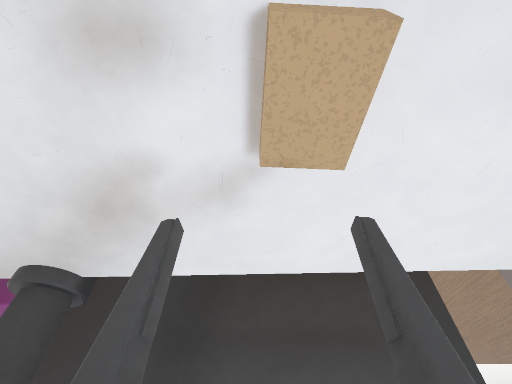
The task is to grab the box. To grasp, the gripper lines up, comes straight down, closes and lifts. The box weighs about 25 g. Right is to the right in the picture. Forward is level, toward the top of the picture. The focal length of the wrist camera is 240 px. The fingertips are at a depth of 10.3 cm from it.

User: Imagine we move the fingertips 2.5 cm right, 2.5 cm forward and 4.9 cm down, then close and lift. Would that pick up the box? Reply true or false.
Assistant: false

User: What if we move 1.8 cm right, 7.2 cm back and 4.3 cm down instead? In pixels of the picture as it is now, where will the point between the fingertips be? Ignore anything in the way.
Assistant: (286, 237)

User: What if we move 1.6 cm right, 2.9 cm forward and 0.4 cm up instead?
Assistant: (317, 180)

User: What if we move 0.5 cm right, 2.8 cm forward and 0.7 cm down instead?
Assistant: (282, 160)

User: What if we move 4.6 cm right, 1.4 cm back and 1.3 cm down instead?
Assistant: (355, 220)

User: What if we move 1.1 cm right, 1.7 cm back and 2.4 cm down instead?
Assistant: (283, 208)
